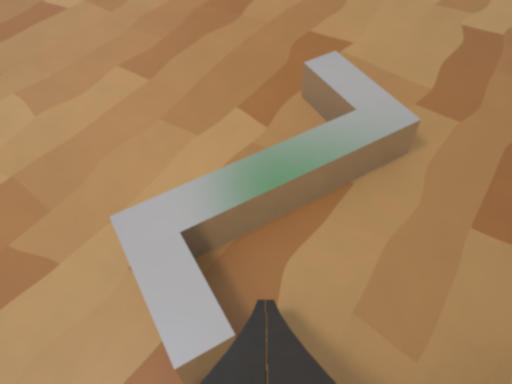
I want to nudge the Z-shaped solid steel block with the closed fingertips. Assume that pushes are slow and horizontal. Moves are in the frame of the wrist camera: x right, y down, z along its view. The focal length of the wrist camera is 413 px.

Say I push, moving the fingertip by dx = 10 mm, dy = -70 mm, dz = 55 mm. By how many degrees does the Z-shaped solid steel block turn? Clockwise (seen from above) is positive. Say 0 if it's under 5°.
0

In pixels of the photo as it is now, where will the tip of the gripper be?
(282, 151)

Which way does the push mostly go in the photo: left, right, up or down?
up

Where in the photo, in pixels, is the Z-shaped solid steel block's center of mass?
(277, 180)

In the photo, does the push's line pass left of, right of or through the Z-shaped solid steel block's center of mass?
Through it
